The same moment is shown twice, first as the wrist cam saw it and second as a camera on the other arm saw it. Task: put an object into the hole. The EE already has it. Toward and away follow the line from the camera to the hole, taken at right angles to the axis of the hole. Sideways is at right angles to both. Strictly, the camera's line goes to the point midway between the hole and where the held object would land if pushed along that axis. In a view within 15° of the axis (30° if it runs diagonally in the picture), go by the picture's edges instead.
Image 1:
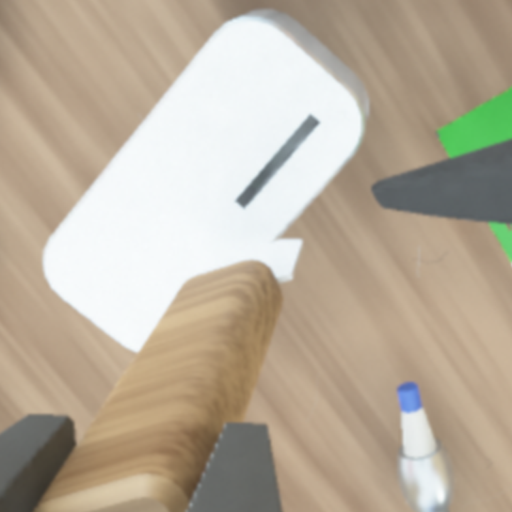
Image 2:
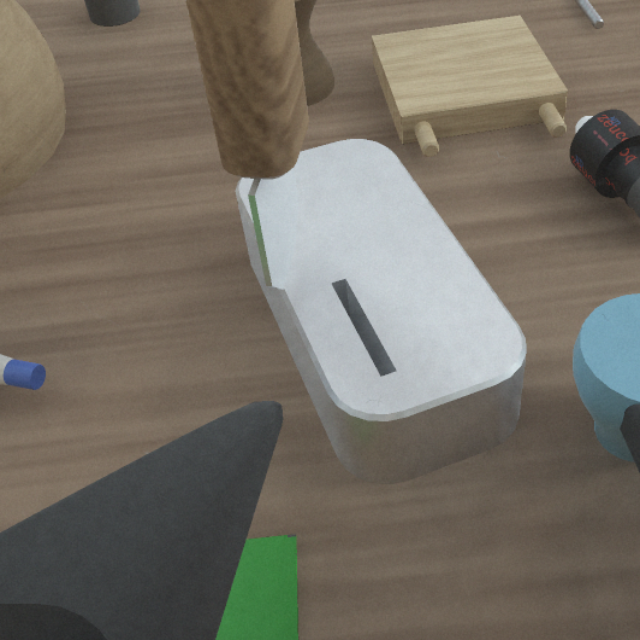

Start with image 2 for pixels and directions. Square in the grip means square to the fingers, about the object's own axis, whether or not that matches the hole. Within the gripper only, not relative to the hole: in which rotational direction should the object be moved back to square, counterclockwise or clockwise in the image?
Clockwise

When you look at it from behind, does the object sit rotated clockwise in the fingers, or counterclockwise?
counterclockwise

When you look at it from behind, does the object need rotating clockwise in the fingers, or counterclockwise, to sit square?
clockwise

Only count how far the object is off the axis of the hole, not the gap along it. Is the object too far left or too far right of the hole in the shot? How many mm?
Left, 14.0 mm

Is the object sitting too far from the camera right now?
Yes

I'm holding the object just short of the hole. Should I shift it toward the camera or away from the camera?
I should shift it toward the camera.

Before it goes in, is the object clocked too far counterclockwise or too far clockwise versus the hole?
clockwise
